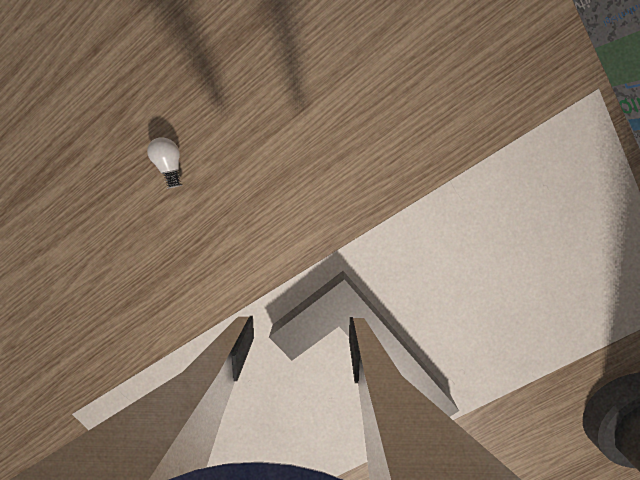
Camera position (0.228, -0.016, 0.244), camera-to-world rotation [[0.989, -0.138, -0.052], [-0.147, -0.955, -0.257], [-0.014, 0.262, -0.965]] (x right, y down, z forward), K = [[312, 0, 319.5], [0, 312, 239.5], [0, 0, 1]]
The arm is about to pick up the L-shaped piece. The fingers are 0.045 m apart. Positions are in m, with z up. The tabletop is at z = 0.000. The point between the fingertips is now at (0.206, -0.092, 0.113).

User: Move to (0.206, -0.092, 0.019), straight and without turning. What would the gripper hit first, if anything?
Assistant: Nothing
